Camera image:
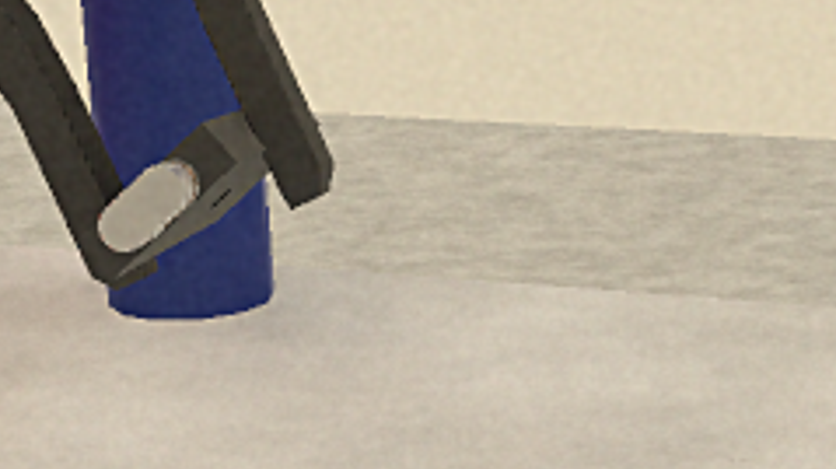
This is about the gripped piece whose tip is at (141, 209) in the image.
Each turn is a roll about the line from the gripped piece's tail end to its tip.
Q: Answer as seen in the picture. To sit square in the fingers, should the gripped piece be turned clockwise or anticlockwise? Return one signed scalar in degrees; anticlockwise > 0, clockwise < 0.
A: -18
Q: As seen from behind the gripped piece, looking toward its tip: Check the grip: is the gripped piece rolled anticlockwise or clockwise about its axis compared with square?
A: clockwise
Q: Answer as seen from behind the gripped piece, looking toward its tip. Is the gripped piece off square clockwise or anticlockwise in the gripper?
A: clockwise
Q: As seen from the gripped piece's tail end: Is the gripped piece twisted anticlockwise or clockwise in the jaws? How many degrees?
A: clockwise, 18 deg
